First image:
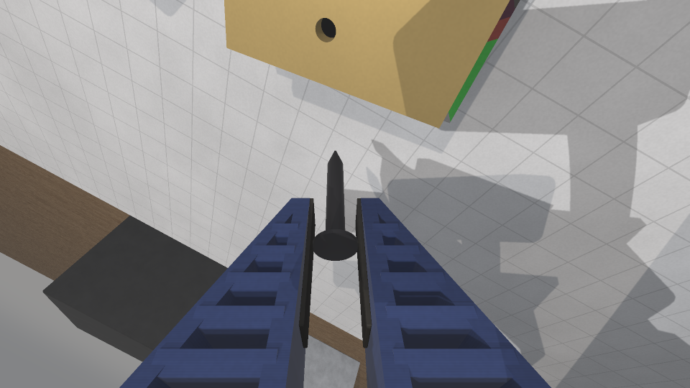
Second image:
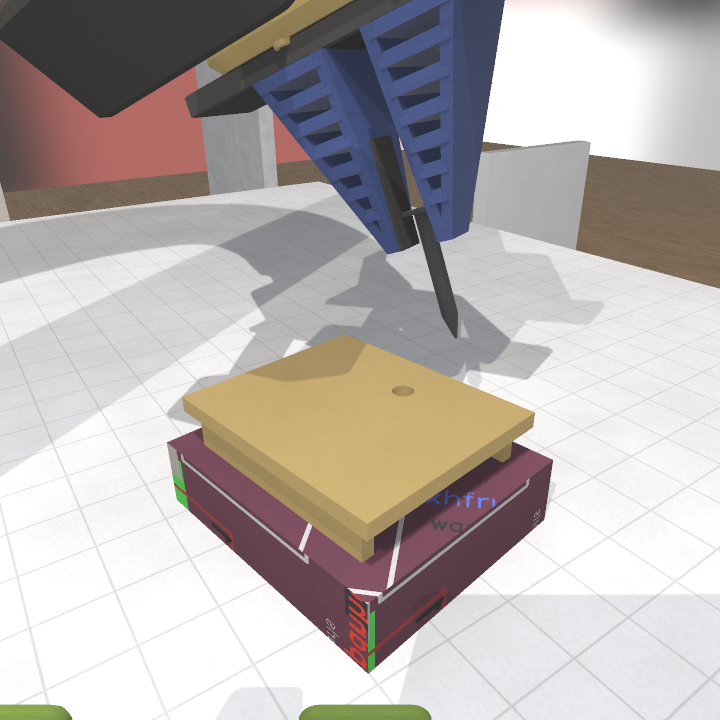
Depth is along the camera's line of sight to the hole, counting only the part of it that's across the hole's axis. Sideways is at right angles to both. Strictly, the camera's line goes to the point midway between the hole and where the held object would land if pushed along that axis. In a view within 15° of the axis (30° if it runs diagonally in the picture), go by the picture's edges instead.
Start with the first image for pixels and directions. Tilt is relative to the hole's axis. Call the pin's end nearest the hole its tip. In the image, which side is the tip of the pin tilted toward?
Left
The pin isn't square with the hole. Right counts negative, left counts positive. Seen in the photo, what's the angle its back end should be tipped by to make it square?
16°
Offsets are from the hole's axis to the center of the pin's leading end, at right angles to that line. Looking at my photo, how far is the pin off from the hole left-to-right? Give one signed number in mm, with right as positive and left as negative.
+21 mm
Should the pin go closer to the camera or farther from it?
Closer
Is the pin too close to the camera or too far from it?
Too far
